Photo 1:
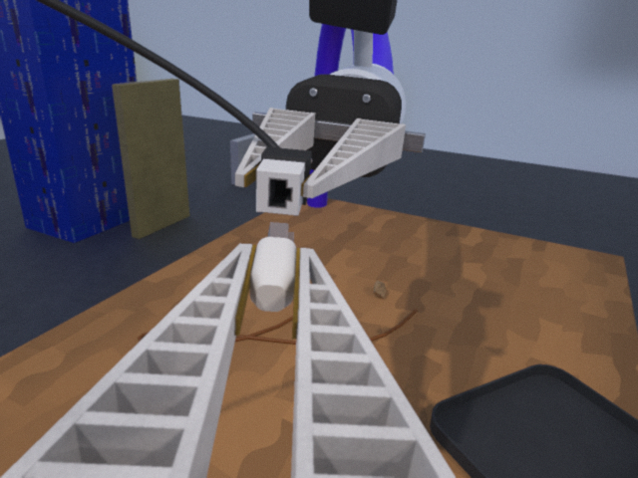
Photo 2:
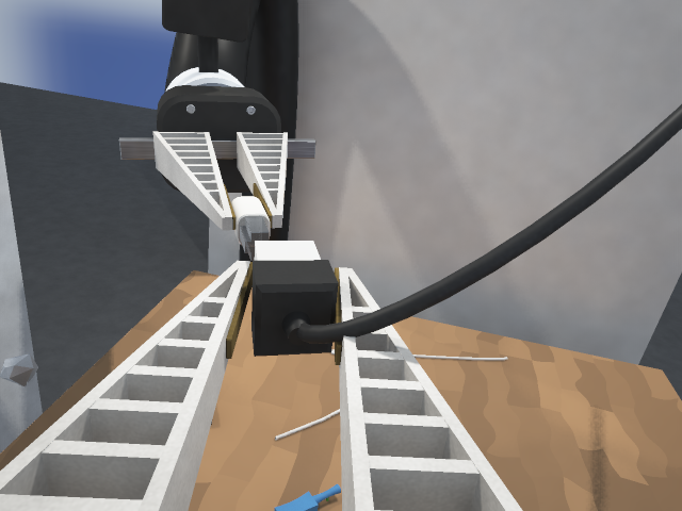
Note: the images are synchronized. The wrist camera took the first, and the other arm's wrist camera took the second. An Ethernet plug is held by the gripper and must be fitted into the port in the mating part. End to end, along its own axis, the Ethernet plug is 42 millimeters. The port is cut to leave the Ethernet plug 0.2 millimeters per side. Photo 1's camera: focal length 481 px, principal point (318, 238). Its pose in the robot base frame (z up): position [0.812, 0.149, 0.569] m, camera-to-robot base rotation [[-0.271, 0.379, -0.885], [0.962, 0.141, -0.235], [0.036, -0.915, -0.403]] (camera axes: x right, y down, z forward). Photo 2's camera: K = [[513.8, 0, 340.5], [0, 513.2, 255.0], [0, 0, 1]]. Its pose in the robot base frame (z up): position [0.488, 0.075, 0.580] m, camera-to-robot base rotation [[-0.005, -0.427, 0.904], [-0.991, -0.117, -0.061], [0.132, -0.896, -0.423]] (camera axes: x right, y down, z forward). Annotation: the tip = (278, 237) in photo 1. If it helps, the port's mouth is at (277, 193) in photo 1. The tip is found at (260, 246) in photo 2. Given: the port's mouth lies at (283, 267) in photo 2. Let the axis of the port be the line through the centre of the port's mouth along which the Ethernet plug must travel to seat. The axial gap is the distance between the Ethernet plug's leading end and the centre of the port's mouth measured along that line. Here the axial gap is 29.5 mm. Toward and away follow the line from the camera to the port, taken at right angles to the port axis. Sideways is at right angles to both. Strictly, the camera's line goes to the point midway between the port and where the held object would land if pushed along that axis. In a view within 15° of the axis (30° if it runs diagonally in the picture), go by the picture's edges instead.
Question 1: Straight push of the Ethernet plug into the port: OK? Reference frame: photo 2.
No. Tilt the Ethernet plug's rear end 5 deg right, pivoting on its tip. Move the Ethernet plug 0.63 cm right and 0.48 cm to the near side. Then push it straight in.
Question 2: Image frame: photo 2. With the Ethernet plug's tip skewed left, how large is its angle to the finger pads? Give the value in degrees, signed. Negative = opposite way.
0
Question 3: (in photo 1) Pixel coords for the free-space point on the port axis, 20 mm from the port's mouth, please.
(269, 210)
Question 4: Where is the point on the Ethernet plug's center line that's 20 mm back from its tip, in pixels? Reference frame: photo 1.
(275, 262)
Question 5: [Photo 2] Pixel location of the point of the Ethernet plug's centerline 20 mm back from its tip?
(251, 226)
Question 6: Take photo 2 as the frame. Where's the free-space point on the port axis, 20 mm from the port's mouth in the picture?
(277, 242)
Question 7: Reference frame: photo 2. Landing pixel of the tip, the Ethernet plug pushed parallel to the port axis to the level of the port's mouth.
(265, 284)
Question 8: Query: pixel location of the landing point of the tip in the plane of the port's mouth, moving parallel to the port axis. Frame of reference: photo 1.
(289, 207)
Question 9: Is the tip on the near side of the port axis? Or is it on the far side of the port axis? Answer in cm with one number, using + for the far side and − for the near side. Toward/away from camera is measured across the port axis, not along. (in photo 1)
0.41
